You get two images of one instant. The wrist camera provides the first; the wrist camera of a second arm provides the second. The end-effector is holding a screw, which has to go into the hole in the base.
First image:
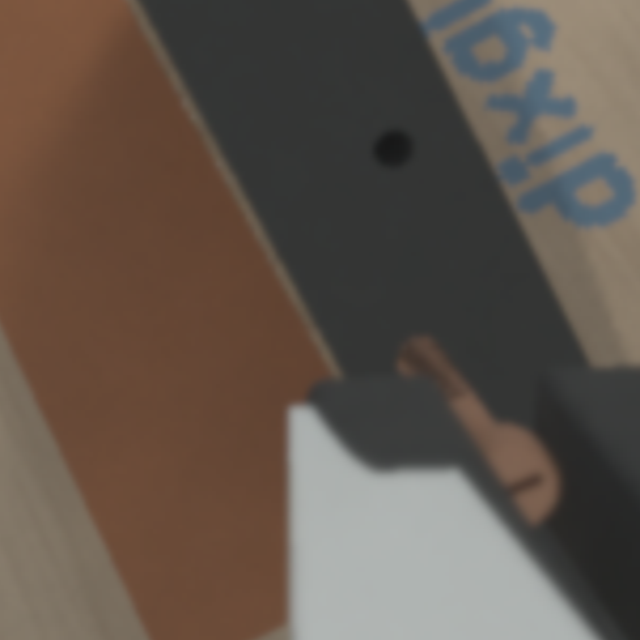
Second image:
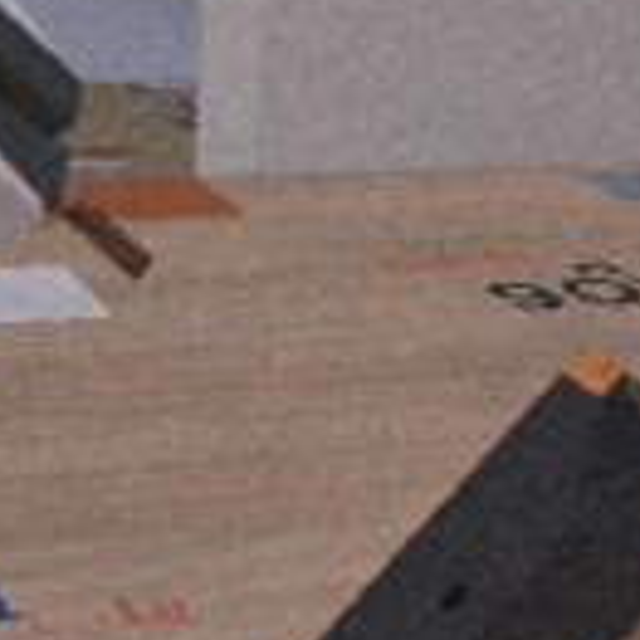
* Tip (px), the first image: [419, 356]
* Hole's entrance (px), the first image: [393, 148]
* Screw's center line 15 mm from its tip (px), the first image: [489, 459]
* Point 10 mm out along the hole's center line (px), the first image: [424, 183]
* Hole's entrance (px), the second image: [454, 595]
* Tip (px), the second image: [142, 268]
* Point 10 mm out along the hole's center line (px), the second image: [389, 538]
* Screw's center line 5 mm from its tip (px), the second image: [103, 233]
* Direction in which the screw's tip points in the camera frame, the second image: [0.59, 0.61, 0.53]
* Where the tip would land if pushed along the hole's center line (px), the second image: [443, 536]
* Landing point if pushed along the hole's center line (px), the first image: [287, 164]
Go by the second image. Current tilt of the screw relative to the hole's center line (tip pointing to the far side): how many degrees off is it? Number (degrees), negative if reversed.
-0.2
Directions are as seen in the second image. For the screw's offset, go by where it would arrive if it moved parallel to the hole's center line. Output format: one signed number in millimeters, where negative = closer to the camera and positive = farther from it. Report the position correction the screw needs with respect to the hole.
-8.8
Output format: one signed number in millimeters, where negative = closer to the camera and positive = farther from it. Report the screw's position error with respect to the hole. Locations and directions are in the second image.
8.8
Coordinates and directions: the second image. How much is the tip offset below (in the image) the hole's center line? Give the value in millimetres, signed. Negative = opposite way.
-3.7
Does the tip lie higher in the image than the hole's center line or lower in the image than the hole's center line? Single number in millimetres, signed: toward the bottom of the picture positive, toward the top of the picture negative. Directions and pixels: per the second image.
-3.7
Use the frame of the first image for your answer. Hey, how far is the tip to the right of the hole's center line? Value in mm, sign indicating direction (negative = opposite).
-9.4
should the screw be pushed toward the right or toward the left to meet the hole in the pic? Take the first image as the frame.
toward the right
